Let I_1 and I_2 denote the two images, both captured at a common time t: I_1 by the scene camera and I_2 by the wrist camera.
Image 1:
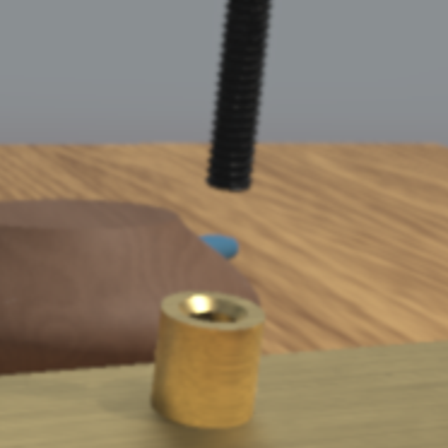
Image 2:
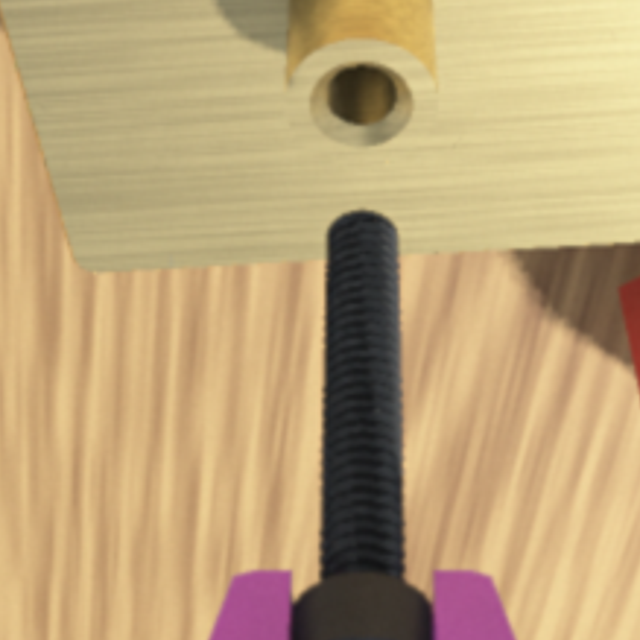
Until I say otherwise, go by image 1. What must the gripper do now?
It's lined up and straight, so push it straight in.
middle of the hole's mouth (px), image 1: x=213, y=310
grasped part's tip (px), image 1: x=228, y=185
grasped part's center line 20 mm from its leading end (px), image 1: x=246, y=28
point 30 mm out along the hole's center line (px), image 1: x=240, y=79
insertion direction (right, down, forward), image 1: [-0.11, 0.96, 0.27]
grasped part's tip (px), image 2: x=362, y=235
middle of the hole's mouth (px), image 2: x=361, y=105
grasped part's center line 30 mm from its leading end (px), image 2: x=362, y=534
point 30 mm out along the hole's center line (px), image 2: x=363, y=359
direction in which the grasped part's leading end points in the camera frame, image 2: [0.00, -0.80, 0.60]
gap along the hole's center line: 16.4 mm
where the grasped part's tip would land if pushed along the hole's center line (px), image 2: x=361, y=105
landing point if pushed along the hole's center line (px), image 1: x=213, y=310
